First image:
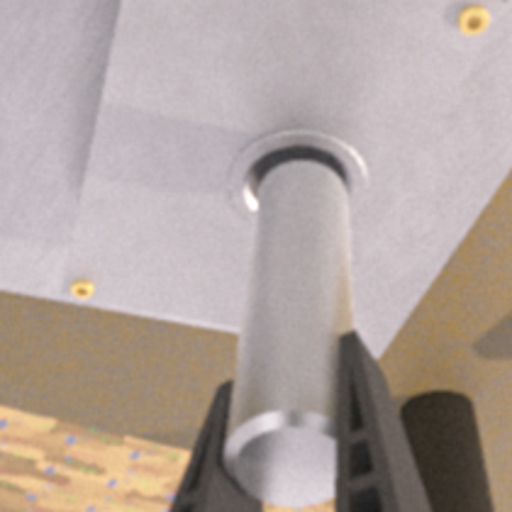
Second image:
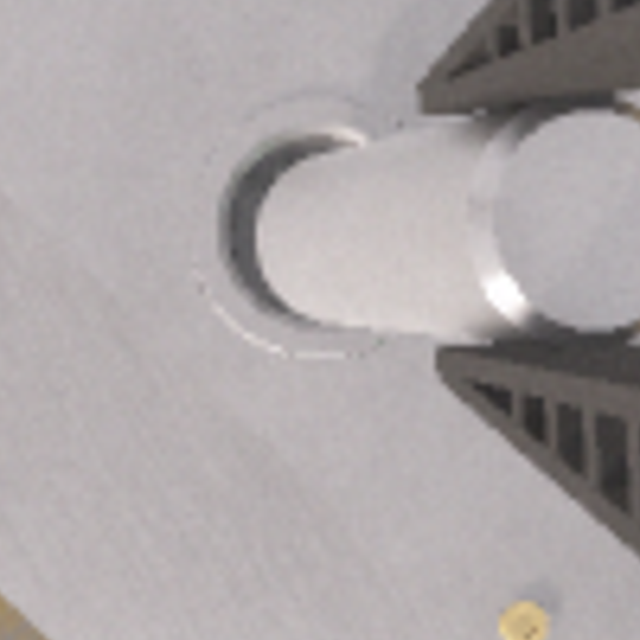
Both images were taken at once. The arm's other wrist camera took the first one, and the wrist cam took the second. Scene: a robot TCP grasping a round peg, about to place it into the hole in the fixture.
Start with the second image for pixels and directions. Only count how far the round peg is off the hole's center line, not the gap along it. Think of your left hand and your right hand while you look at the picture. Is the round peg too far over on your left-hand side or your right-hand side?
It's too far over on the right-hand side.
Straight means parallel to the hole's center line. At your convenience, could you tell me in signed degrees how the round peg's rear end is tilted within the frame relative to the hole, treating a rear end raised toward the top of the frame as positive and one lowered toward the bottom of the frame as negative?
-3°
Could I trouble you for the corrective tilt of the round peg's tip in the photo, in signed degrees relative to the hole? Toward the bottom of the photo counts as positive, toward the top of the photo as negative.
+3°
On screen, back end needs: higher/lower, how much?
Higher, 3°
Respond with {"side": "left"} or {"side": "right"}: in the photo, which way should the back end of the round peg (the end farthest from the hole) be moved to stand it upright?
{"side": "left"}
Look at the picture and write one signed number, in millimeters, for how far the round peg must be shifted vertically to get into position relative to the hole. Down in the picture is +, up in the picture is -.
-1.9 mm
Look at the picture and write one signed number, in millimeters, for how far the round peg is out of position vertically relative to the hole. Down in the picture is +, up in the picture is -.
+1.9 mm
